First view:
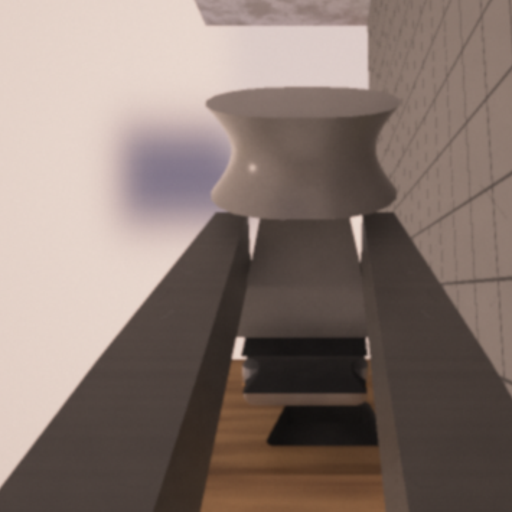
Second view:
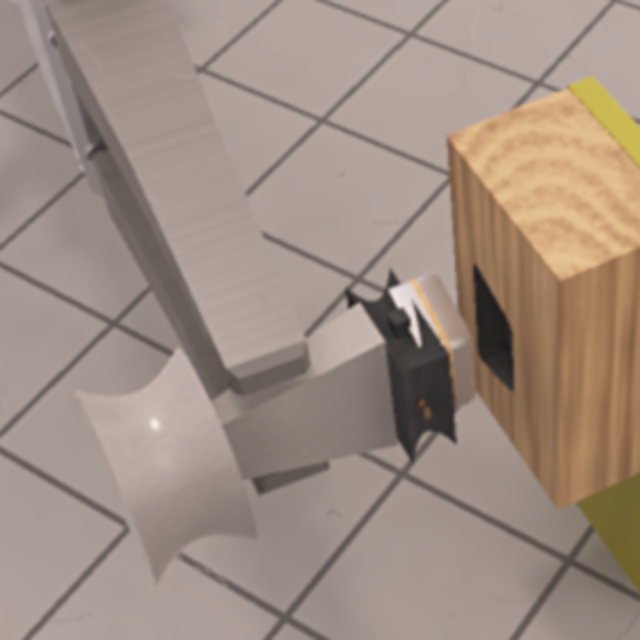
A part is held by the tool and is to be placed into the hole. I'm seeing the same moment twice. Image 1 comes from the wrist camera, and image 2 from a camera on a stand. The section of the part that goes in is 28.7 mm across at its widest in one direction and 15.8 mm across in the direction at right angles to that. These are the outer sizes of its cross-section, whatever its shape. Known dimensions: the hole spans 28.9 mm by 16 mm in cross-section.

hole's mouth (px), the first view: [328, 422]
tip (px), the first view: [306, 384]
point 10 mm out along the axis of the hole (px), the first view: [328, 387]
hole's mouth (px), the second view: [494, 335]
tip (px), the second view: [456, 343]
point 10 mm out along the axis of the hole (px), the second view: [449, 354]
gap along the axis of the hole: 9 mm
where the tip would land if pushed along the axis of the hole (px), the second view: [498, 325]
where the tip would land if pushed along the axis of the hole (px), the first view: [307, 416]
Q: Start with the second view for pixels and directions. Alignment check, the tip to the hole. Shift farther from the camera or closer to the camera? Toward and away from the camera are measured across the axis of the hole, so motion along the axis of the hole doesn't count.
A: farther
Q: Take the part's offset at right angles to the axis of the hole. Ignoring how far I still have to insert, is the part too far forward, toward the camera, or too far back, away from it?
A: It's too far forward.
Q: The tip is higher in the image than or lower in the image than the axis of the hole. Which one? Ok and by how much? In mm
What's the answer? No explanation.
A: 1 mm higher
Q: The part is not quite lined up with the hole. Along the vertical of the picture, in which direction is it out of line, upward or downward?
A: Upward
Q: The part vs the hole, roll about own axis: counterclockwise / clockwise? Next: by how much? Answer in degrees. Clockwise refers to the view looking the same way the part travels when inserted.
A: 0°
